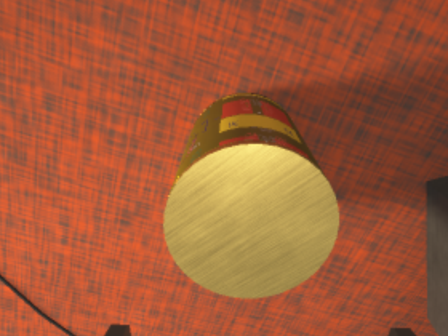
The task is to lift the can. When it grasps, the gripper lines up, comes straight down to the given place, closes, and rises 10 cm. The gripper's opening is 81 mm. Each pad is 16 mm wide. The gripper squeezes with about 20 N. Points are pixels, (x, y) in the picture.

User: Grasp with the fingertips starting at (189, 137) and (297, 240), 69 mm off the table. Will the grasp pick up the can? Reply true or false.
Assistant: true
